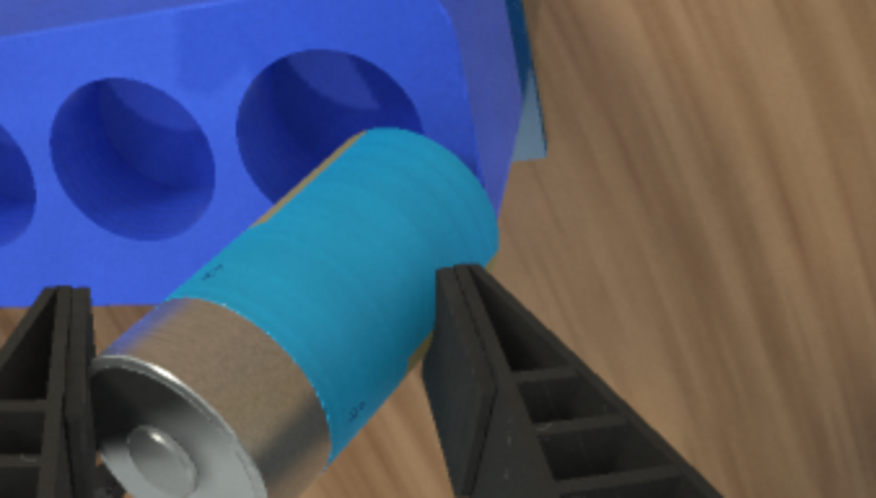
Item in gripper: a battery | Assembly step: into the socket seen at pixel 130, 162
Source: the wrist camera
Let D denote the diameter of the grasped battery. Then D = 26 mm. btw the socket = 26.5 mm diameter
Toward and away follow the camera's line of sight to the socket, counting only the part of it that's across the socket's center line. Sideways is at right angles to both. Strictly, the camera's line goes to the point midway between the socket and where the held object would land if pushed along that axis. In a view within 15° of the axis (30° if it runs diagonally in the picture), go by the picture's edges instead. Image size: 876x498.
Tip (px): (411, 215)
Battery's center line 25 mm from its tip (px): (305, 325)
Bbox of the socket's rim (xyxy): [49, 77, 214, 241]
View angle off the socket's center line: 36 deg
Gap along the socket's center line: 5.2 mm
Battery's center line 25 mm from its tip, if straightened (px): (369, 320)
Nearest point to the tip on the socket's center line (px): (115, 177)
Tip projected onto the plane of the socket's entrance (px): (419, 196)
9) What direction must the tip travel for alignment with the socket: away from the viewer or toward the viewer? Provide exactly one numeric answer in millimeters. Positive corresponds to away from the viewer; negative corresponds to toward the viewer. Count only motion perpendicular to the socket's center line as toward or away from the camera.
21.5
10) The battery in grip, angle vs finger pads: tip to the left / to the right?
Right
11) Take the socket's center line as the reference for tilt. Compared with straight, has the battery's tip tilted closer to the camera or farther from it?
Closer to the camera.
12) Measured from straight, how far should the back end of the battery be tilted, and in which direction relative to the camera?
16°, toward the camera
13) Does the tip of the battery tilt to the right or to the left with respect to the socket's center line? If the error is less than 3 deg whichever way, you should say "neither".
Right
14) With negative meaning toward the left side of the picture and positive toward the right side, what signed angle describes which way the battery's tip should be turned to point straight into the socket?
-12°
